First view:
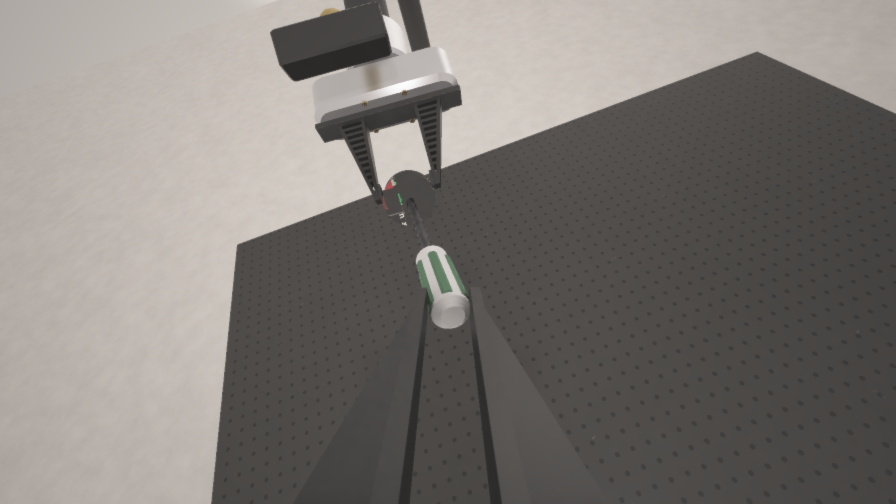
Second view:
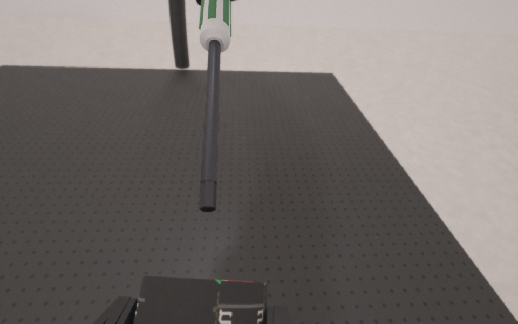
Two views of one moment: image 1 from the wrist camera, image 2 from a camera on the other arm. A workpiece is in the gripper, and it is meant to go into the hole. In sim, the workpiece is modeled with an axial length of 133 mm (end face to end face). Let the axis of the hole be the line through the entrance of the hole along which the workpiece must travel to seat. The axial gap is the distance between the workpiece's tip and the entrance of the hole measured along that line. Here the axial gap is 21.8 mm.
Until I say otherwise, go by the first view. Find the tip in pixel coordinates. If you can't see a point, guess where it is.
(410, 201)
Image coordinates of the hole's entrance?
(410, 201)
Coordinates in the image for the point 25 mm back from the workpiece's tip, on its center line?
(414, 214)
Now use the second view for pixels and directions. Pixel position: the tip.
(207, 210)
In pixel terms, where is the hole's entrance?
(205, 279)
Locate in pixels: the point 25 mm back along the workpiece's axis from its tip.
(210, 148)
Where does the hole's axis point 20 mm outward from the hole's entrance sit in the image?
(212, 218)
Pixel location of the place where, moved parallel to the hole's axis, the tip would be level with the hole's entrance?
(198, 278)
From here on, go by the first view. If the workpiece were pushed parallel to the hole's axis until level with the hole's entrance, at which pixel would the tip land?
(410, 194)
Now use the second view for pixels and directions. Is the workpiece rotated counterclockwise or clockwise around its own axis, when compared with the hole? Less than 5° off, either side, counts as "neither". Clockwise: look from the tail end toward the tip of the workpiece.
clockwise
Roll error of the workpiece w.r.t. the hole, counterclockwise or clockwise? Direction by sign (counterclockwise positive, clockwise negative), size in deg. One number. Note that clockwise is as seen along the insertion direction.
-13
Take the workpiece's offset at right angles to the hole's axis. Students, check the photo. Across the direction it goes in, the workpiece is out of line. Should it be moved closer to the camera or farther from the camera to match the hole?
Farther
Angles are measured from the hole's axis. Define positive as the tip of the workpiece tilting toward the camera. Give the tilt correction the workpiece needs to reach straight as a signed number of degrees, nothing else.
-6
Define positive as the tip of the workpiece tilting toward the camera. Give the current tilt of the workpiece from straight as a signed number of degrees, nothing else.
6
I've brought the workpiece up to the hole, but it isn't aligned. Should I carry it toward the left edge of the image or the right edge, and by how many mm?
The right edge, 2.1 mm
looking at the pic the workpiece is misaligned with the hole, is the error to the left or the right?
to the left
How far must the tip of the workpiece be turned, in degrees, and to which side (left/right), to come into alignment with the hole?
5 degrees, left
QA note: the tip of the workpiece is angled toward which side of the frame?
Right
